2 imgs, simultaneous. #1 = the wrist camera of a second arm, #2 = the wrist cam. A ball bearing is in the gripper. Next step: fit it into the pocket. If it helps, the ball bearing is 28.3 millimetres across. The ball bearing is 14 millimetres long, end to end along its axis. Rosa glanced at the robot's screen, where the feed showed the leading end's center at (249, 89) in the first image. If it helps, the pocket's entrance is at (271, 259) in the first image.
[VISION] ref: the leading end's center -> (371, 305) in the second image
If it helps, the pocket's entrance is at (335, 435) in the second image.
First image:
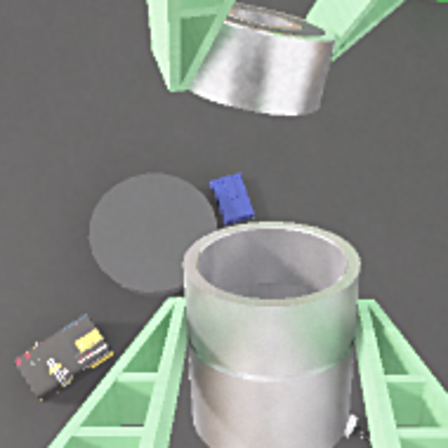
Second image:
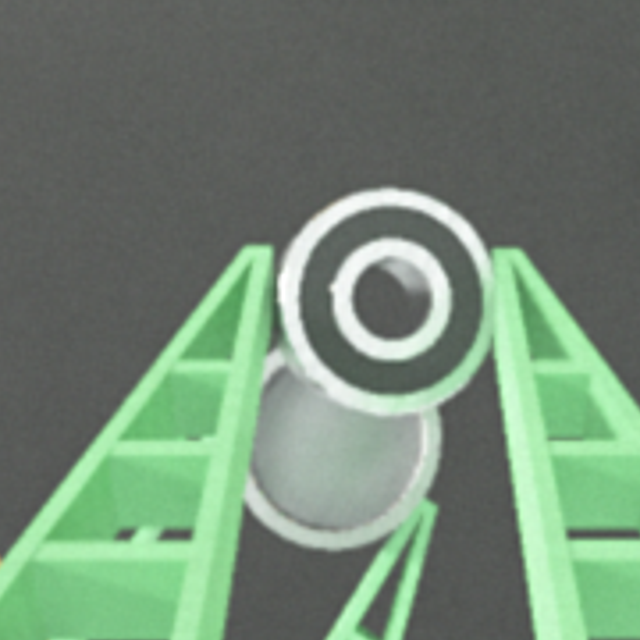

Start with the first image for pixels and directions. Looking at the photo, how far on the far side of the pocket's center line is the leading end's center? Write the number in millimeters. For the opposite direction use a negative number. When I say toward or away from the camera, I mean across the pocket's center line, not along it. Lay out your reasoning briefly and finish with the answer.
Leading end at (249, 89), pocket at (271, 259)
Gap along the axis ≈ 28.9 mm
Pushed straight in, it lands at (250, 223)
Its miss has a component of 36.1 px further from the camera
Scale that way ≈ 2.2 px/mm
Offset = 36.1 / 2.2 = 16.4 mm
Answer: 16.4
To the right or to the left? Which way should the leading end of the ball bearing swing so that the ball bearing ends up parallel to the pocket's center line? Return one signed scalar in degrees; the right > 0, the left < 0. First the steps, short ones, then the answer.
Leading end at (249, 89)
10 mm back along its center line: (259, 38)
If it were straight, that would be at (248, 37)
The difference has a component of 10.7 px to the right
At about 5.29 px/mm, that's 10.7 / 5.29 = 2.0 mm
Its tail end leans asin(2.0 / 10) = 12° that way, so its leading end points to the left
Answer: 12
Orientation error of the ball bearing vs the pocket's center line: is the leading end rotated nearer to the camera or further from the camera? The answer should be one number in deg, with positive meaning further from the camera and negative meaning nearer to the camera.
1
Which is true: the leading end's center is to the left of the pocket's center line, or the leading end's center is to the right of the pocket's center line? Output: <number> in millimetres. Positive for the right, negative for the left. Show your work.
Leading end at (249, 89), pocket at (271, 259)
Gap along the axis ≈ 28.9 mm
Pushed straight in, it lands at (250, 223)
Its miss has a component of 21.2 px to the left
Scale that way ≈ 4.89 px/mm
Offset = 21.2 / 4.89 = 4.3 mm
Answer: -4.3
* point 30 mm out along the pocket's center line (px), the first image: (272, 106)
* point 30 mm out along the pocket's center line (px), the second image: (333, 424)
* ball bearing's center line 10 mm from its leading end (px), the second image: (386, 300)
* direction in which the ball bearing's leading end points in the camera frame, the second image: [-0.23, 0.19, 0.96]
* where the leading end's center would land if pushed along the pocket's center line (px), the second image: (366, 335)
